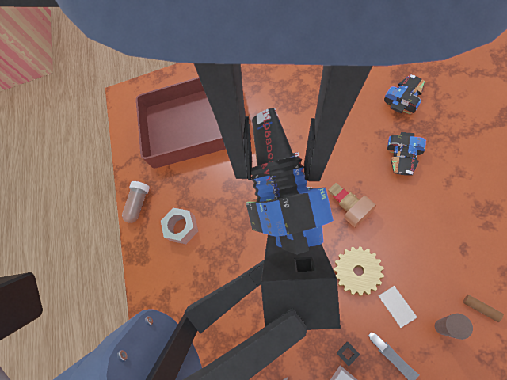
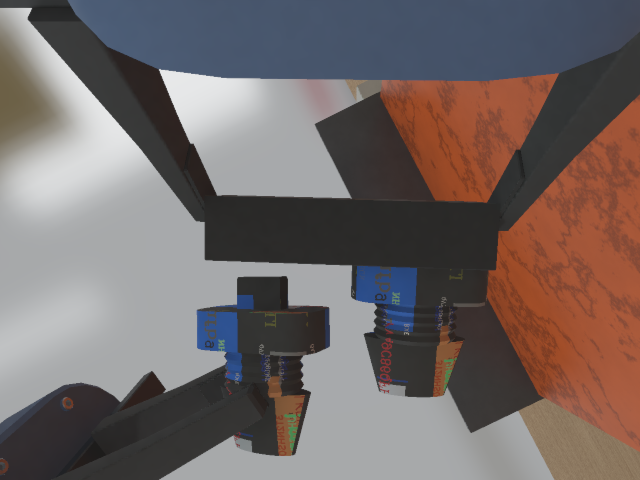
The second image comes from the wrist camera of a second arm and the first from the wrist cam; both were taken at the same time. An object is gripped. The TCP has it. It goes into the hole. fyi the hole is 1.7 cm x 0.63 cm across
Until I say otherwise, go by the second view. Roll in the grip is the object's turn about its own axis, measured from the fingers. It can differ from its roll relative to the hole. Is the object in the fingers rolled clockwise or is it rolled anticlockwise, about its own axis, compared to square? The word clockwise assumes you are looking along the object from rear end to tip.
Anticlockwise
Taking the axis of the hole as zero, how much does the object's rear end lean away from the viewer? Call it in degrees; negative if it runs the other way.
-9
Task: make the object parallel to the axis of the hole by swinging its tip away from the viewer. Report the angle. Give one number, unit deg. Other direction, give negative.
-9
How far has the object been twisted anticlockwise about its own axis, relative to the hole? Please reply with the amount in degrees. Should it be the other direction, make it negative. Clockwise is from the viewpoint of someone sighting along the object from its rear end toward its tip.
+20
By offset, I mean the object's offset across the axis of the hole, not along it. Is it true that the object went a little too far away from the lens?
No
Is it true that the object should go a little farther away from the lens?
Yes
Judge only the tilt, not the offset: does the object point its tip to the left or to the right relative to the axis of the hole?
Left
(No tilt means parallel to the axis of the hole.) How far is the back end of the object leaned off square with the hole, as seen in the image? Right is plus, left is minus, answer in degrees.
2°
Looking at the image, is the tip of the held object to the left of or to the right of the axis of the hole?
Left
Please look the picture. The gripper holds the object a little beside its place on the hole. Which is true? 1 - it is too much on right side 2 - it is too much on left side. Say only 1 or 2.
2
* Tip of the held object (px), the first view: [295, 250]
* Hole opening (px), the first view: [304, 263]
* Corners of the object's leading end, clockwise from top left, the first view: [283, 249], [293, 246], [308, 250], [296, 254]
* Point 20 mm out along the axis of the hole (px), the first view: [300, 214]
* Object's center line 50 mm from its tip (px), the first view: [265, 125]
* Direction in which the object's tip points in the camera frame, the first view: [0.23, 0.97, 0.03]
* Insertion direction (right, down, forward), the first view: [0.09, 0.99, 0.10]
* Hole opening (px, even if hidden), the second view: [273, 254]
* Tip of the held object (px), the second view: [262, 276]
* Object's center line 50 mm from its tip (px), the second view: [264, 435]
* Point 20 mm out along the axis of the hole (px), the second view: [272, 314]
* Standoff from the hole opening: 6.7 mm
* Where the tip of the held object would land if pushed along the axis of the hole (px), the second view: [262, 255]
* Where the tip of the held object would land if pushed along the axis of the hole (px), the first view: [296, 266]
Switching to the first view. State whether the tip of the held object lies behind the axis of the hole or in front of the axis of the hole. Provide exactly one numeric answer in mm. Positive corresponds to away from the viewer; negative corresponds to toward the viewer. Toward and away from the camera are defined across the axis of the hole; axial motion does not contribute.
-3.2
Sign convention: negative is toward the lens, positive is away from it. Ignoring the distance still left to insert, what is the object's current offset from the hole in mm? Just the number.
-3.2
